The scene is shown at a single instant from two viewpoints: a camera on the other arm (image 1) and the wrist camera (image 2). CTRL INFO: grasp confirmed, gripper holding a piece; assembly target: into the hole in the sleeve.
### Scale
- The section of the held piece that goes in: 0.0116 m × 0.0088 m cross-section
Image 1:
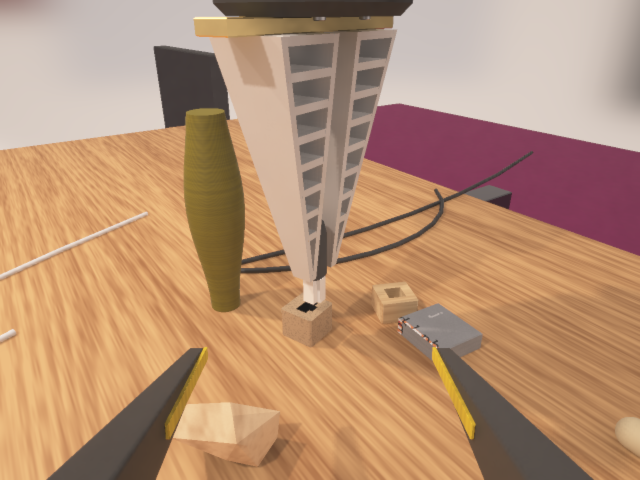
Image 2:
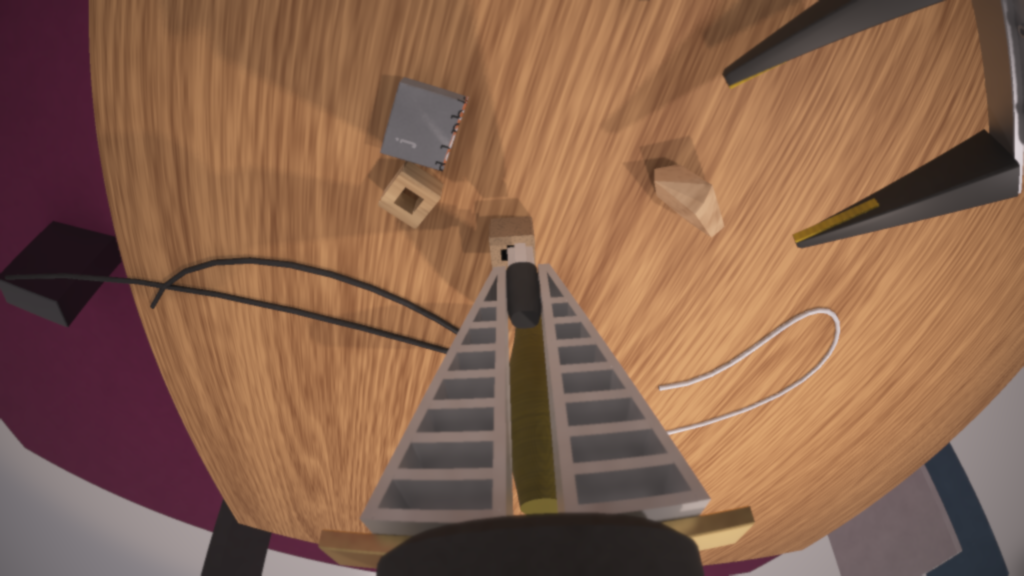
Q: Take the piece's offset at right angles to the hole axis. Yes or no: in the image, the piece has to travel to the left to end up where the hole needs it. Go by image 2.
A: Yes
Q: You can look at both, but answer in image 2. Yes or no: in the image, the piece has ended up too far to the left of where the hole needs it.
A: No
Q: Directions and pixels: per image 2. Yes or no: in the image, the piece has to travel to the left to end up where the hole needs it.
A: Yes
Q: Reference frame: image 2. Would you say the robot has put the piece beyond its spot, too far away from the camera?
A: No
